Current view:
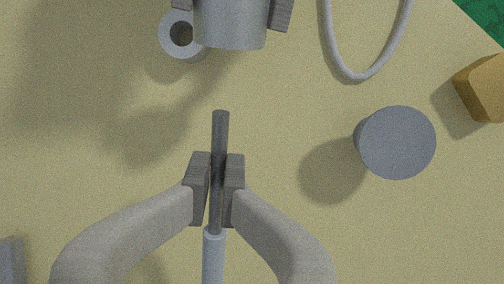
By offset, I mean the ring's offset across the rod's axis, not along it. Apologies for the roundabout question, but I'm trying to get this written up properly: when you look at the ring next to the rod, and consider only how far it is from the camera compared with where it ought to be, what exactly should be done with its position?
Move it closer to the camera

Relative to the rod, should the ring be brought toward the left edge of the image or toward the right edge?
It should be brought toward the left edge.

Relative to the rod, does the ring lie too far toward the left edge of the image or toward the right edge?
It lies too far toward the right edge.
